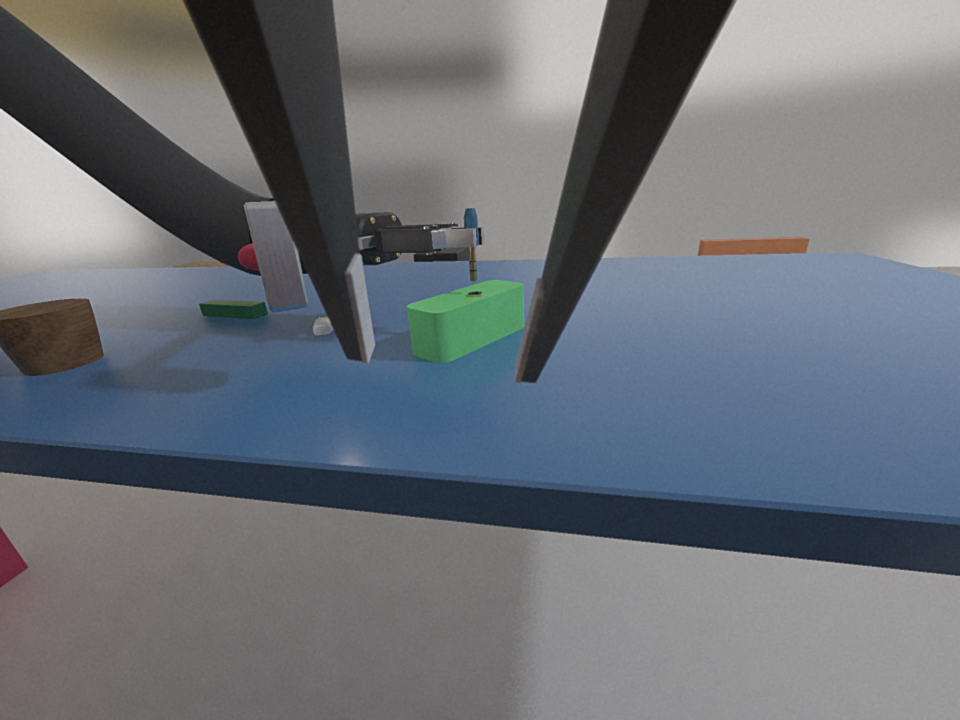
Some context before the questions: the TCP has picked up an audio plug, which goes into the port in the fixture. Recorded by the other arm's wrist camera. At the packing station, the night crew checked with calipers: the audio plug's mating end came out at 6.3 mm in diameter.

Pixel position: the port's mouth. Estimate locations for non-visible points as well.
[475, 293]
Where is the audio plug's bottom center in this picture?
[473, 281]
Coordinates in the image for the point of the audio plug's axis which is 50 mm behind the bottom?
[470, 219]
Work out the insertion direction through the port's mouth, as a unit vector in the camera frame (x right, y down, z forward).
[0.05, 0.92, 0.39]
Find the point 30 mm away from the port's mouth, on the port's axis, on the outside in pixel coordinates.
[473, 257]
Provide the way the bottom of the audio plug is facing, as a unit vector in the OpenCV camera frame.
[0.04, 0.93, 0.37]
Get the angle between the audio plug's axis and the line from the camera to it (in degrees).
79.3 degrees
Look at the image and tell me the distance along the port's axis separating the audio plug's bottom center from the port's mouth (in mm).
8.5 mm
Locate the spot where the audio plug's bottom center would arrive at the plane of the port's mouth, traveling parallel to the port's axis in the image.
[474, 291]
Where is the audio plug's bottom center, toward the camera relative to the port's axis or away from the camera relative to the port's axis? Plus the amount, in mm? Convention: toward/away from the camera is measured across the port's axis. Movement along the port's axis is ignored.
Hard to tell from this view: somewhere between 2.0 mm away and 17.0 mm away. I'd look again from closer, or from another side.
